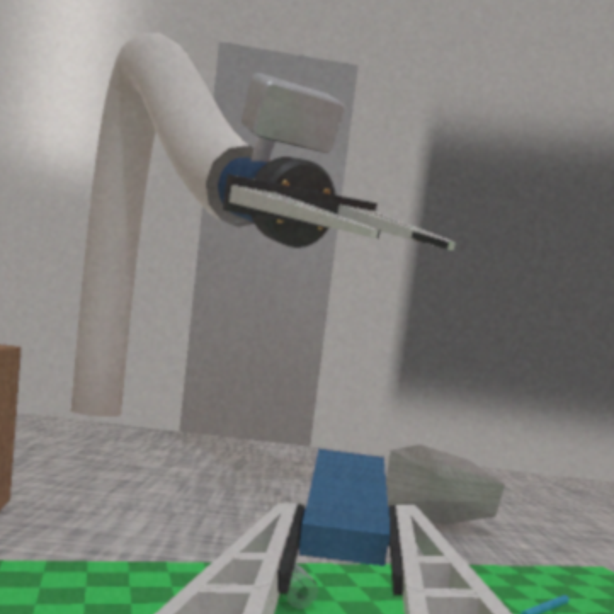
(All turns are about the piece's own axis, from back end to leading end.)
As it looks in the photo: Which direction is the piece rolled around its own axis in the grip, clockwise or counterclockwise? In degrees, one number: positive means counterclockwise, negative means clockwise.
-7
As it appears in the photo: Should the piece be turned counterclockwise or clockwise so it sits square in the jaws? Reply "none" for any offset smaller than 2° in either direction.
counterclockwise
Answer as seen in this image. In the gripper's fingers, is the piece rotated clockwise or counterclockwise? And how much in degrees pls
clockwise, 7°
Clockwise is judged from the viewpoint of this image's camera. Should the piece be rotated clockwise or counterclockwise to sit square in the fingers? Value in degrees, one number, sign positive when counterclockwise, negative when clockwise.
7
